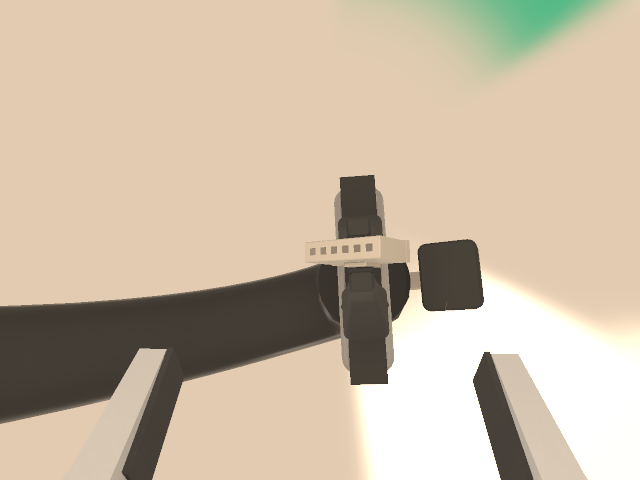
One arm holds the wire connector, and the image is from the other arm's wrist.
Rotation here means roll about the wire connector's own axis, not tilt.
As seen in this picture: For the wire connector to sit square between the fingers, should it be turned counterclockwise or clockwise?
Counterclockwise
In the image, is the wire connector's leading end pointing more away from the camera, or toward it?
Toward
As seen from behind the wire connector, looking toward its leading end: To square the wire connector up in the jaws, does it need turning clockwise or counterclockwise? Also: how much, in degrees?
3.2 deg clockwise
